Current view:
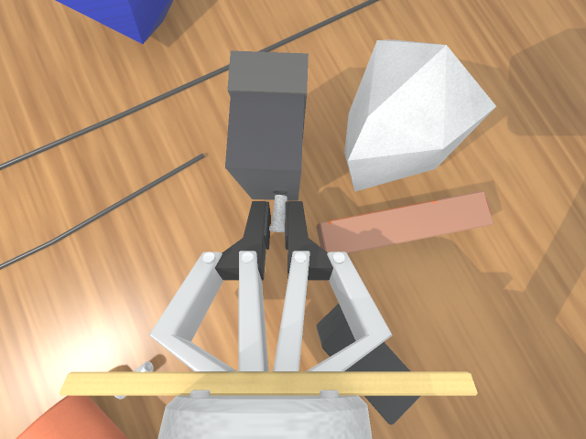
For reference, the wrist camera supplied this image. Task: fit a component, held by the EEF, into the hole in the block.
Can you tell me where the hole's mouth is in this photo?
[280, 192]
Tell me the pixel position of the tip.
[281, 196]
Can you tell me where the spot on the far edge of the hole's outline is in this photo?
[280, 194]
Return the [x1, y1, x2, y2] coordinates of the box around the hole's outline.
[272, 190, 288, 194]
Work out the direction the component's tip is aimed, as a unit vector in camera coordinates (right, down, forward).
[0.10, -0.98, 0.15]
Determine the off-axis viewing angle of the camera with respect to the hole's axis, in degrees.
77°
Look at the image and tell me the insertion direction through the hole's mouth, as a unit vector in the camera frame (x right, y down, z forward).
[0.04, -0.99, 0.12]
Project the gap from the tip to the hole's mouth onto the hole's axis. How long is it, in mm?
1 mm
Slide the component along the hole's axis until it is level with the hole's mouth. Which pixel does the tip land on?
[281, 194]
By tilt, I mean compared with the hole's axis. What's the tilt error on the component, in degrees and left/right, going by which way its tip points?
3° right
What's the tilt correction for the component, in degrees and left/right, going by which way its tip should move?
3° left
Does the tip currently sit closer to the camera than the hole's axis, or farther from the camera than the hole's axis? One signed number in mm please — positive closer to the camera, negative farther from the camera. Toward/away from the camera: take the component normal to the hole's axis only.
-3
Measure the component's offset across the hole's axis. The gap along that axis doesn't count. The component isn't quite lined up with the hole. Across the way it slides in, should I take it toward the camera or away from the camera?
toward
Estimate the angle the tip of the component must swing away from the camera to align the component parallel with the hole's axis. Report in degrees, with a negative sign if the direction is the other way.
-2
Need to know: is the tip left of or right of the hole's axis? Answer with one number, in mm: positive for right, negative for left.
0
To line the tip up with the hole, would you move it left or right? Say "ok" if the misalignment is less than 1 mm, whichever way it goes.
ok
